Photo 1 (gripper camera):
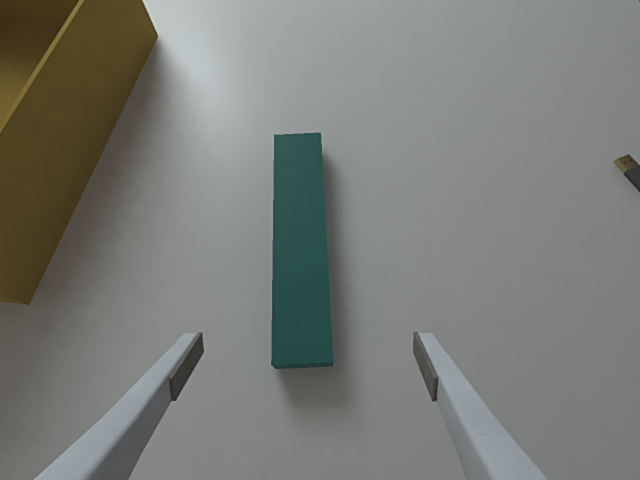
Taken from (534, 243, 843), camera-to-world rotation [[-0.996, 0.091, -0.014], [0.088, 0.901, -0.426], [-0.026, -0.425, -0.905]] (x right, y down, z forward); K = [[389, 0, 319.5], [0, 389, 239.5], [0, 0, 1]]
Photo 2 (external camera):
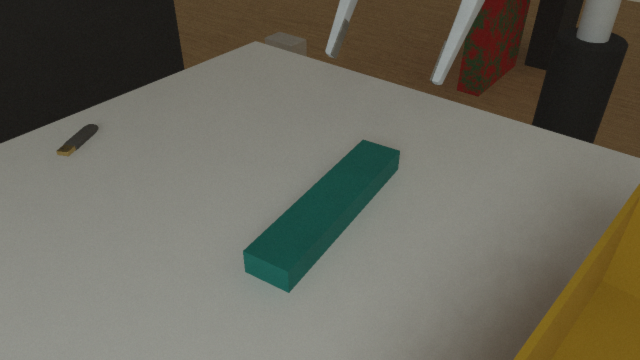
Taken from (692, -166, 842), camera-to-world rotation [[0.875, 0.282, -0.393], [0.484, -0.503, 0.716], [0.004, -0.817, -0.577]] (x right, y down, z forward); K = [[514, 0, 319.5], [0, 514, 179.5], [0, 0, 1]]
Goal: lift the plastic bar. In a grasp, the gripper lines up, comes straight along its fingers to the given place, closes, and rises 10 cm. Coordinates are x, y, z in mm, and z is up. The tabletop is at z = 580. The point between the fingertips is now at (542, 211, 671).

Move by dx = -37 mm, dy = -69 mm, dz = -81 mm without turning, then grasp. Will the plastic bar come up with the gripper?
No.

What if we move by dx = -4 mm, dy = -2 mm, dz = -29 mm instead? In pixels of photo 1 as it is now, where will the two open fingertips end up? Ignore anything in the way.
(228, 348) and (409, 347)

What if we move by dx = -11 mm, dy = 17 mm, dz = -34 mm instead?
(244, 386) and (428, 386)

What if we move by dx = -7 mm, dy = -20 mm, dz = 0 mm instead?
(219, 295) and (418, 294)

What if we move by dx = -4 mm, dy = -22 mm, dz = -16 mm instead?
(222, 301) and (406, 300)
